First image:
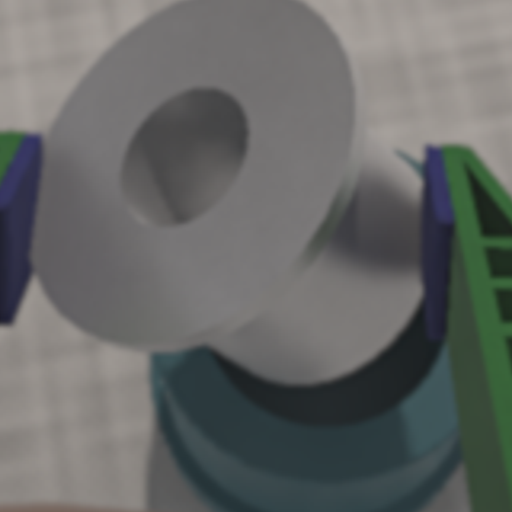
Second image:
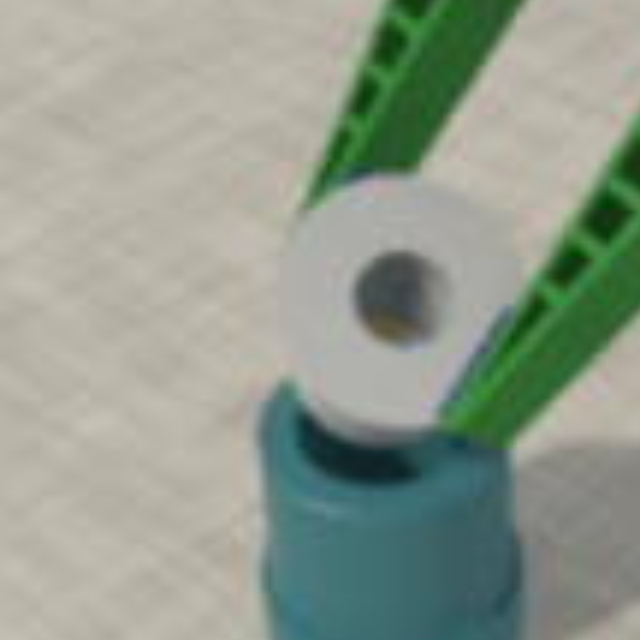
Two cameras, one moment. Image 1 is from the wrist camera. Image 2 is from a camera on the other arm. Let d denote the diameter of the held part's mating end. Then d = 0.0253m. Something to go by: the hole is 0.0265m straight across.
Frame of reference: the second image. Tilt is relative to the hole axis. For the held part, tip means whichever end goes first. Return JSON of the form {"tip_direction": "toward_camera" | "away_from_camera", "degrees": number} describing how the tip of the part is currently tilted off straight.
{"tip_direction": "away_from_camera", "degrees": 31.6}

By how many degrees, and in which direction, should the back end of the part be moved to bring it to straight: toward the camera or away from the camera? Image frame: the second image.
31.6°, away from the camera

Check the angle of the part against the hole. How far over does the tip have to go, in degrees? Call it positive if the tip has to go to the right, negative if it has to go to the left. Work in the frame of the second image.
+9.1°

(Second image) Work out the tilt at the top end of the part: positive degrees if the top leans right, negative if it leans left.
+9.1°

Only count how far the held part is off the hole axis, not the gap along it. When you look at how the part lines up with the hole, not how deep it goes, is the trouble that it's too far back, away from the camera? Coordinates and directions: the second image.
No

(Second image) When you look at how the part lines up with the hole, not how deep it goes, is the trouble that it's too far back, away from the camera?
No

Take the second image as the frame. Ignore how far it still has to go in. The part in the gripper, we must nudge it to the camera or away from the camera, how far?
Away from the camera, 1.3 mm.
